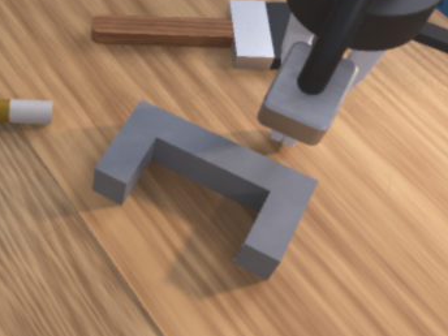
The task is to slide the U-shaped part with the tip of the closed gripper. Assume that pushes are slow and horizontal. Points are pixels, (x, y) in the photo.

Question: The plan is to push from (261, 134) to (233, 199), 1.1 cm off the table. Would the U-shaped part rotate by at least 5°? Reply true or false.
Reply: true
